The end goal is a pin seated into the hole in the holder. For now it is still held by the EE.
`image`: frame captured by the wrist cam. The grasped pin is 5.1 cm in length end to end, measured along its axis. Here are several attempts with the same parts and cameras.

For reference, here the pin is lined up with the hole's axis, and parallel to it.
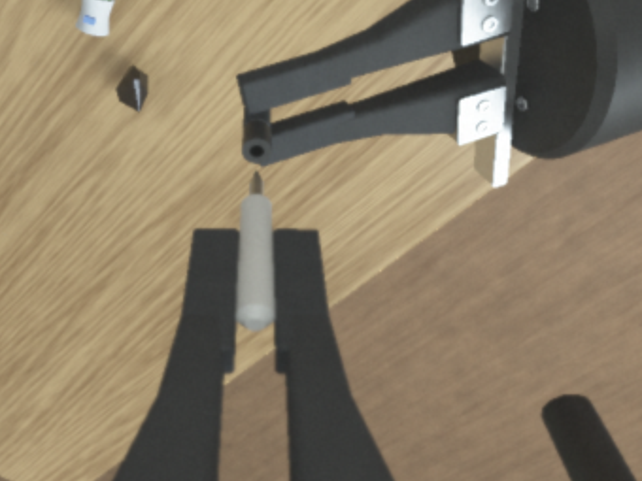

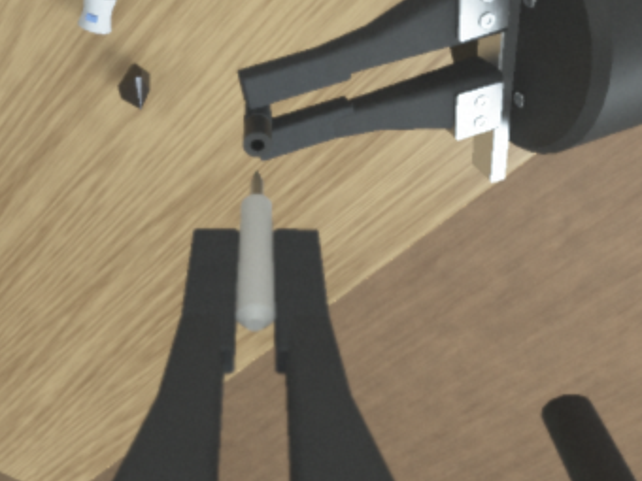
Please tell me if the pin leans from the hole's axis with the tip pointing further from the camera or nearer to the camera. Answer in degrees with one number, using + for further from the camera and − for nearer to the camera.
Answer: 0
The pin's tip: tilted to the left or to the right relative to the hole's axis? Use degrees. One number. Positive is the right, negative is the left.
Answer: 0
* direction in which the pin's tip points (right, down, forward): [-0.01, -0.60, 0.80]
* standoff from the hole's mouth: 12.5 mm

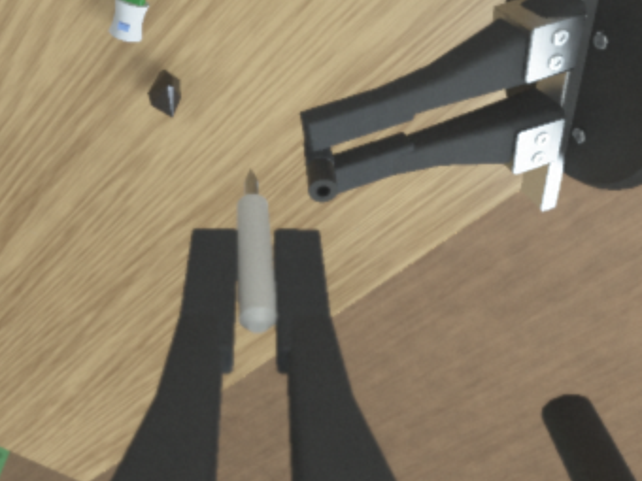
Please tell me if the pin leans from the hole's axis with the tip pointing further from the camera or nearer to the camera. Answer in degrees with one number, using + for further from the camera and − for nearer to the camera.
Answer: +1
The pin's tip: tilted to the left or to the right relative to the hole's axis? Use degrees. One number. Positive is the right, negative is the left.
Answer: -3
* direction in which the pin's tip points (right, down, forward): [-0.05, -0.62, 0.78]
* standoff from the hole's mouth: 3.0 mm

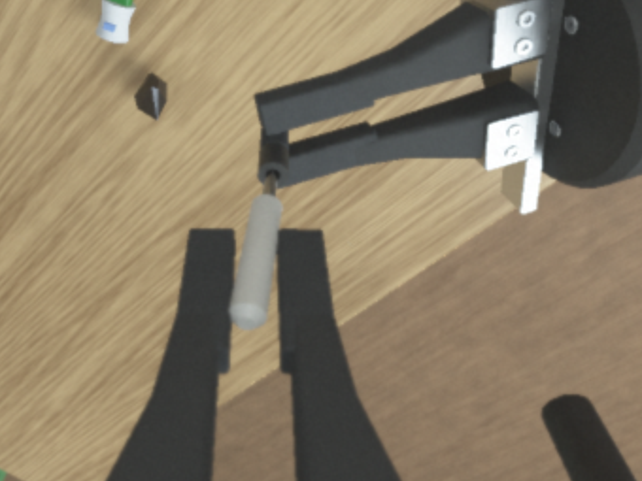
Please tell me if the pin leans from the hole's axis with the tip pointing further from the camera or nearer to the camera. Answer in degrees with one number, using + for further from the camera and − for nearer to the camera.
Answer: 0
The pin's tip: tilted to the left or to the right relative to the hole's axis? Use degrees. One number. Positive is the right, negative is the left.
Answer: +4
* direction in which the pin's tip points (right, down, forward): [0.11, -0.60, 0.80]
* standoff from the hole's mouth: 0.2 mm

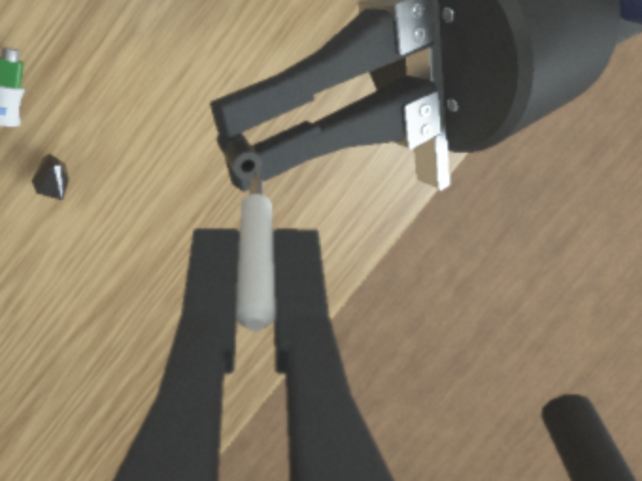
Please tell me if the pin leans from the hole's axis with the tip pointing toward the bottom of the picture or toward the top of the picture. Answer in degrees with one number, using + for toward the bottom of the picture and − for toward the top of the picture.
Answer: -12
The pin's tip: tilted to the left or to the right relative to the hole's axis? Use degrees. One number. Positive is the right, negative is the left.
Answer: +16
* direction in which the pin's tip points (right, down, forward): [-0.01, -0.60, 0.80]
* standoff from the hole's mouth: 9.6 mm

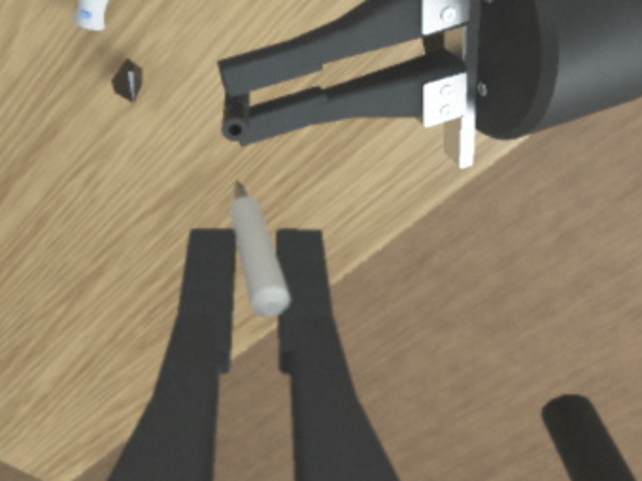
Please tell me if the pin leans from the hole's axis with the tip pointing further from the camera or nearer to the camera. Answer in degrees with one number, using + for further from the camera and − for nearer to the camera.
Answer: +9
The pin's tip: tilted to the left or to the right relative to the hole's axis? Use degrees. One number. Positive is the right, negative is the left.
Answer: -9
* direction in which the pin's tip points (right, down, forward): [-0.18, -0.48, 0.86]
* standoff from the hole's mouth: 26.1 mm

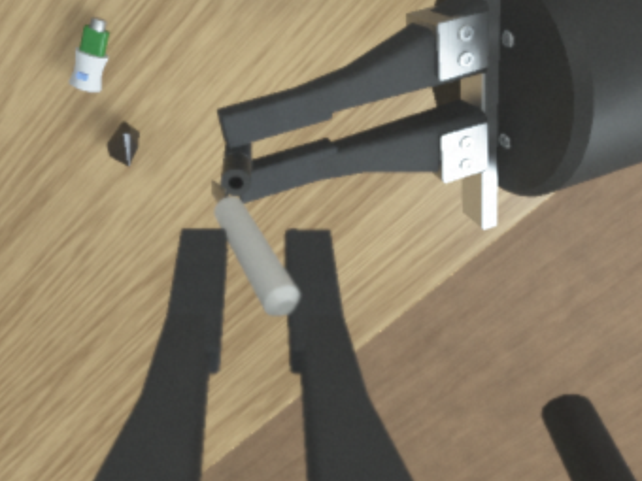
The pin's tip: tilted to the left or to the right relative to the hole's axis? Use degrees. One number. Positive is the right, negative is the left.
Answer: -21
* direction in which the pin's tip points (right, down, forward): [-0.36, -0.48, 0.80]
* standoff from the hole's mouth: 3.7 mm

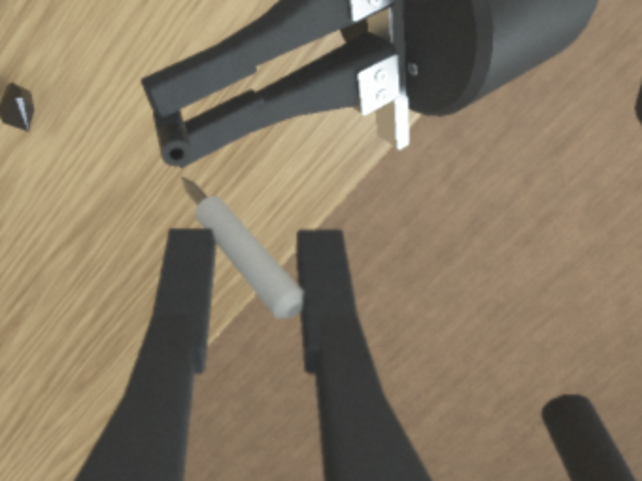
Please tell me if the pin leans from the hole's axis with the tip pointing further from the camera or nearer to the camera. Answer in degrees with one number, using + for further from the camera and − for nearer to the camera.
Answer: -3
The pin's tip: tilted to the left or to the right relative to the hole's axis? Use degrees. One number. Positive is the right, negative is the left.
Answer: -18
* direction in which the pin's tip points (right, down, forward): [-0.55, -0.53, 0.64]
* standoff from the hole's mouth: 11.0 mm
